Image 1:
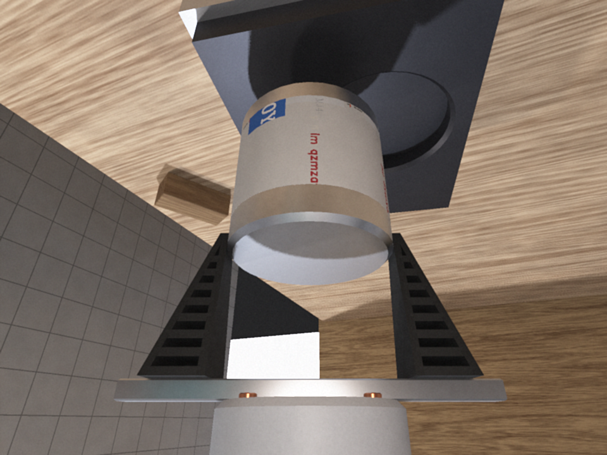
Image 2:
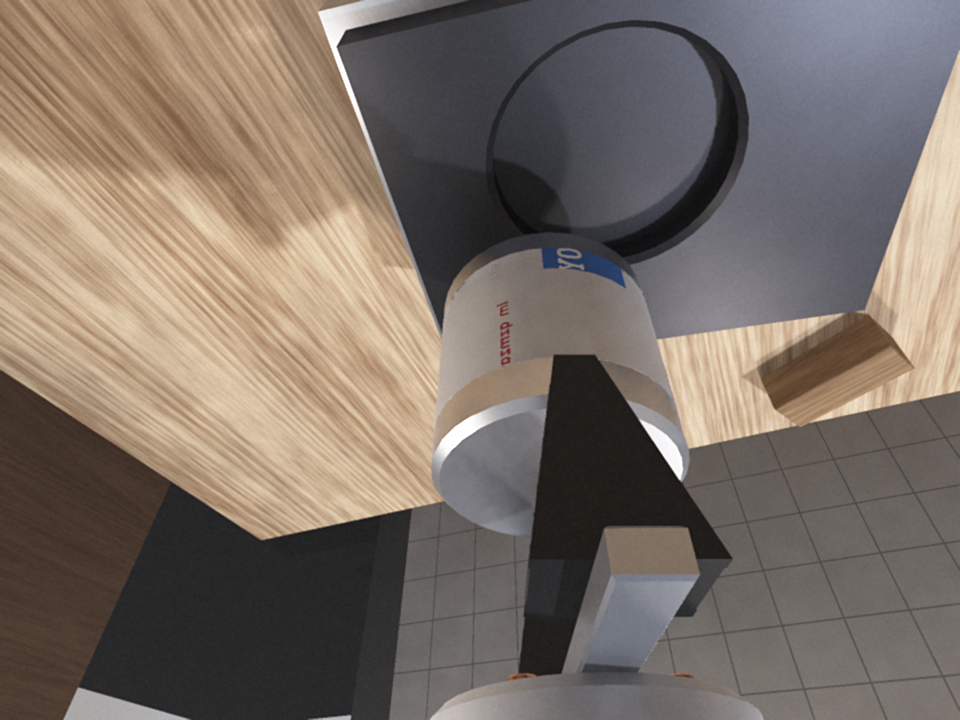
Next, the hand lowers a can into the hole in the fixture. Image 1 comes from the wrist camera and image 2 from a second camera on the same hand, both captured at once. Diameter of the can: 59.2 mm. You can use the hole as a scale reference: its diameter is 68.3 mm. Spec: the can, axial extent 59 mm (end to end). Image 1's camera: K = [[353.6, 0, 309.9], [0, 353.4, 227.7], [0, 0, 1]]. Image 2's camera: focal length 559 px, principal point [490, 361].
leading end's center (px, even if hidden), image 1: [310, 135]
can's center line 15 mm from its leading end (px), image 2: [545, 347]
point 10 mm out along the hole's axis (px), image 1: [383, 146]
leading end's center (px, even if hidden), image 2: [542, 312]
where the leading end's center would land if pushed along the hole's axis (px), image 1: [310, 102]
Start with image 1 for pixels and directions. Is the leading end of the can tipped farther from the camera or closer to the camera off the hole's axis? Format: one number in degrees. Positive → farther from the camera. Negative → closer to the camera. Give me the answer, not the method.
0
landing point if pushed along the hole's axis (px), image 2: [538, 270]
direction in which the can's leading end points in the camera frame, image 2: [0.00, -0.72, 0.69]
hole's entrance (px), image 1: [381, 131]
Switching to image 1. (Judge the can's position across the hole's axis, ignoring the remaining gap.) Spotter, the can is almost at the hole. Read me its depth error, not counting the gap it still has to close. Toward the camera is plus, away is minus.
+24.2 mm
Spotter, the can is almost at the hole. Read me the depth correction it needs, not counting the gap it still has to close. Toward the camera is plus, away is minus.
-24.2 mm
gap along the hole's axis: 20.6 mm
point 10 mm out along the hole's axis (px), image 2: [619, 183]
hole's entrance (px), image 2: [613, 165]
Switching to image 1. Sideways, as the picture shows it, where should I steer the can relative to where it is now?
Further right
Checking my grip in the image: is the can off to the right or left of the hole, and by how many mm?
Left, 33.6 mm
